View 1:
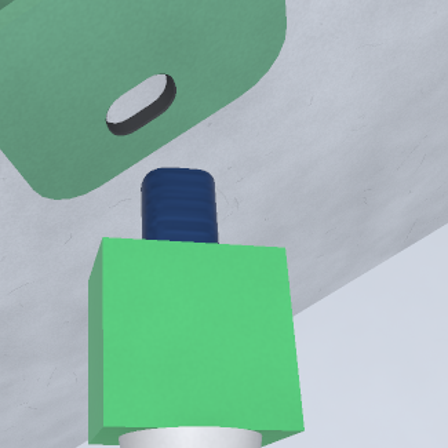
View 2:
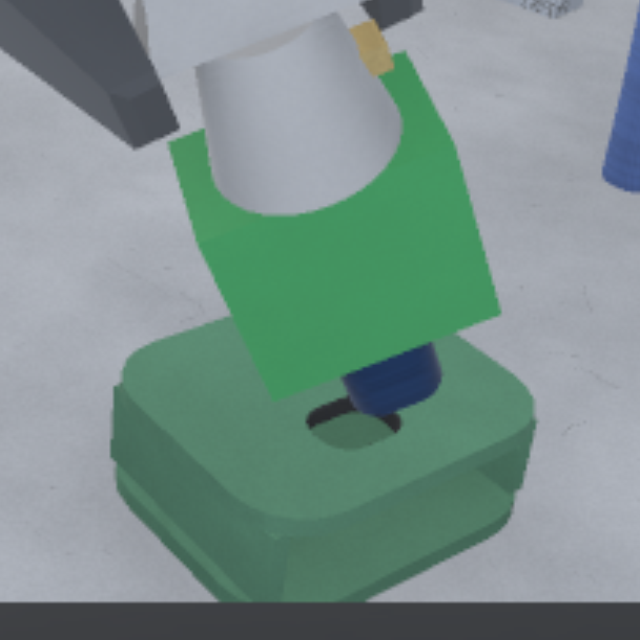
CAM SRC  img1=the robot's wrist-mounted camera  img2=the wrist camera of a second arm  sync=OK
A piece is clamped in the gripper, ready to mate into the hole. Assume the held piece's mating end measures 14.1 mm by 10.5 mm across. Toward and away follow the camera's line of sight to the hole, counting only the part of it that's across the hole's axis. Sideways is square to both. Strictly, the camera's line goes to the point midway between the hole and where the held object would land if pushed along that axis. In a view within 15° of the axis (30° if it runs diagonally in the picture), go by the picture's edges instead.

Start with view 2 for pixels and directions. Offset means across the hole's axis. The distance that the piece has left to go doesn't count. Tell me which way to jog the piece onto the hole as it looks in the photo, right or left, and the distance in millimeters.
Left, 5.2 millimeters

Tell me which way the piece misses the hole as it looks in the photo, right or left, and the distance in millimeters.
Right, 5.2 millimeters

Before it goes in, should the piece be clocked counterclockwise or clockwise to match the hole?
counterclockwise

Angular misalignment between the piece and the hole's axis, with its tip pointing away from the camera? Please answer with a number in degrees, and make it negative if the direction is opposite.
+20

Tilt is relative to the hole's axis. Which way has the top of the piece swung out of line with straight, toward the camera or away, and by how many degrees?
Toward the camera, 20°

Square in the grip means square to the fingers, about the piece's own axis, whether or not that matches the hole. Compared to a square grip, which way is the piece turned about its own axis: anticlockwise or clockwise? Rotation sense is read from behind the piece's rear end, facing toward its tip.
Clockwise

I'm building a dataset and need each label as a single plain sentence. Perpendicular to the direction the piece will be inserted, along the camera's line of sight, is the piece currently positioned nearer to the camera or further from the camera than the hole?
It is positioned nearer to the camera.

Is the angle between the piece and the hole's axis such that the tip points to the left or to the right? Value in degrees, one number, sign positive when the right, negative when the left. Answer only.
+19
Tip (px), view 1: (177, 181)
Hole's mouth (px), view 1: (141, 105)
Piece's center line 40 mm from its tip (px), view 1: (186, 380)
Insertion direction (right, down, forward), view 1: [-0.44, -0.80, 0.42]
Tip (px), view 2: (395, 382)
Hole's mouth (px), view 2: (354, 421)
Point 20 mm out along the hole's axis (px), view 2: (370, 314)
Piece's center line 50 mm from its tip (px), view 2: (305, 143)
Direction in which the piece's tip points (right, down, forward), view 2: [0.27, 0.67, 0.69]
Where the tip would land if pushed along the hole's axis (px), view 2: (383, 454)
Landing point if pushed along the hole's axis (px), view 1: (144, 134)

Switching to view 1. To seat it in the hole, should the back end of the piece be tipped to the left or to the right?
right

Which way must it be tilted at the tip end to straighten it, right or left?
left
